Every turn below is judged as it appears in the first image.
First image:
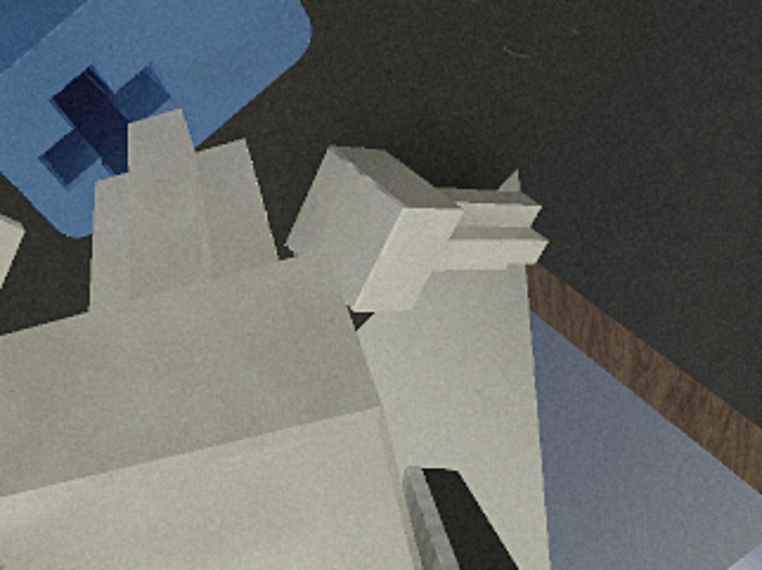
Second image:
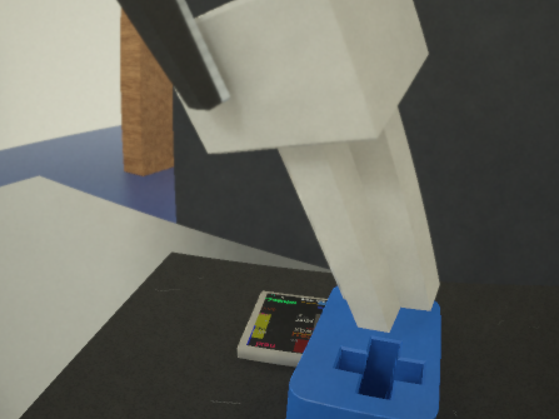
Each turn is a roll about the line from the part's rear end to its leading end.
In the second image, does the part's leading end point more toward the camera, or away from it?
away
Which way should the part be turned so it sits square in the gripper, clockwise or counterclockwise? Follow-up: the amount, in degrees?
clockwise, 18.1°
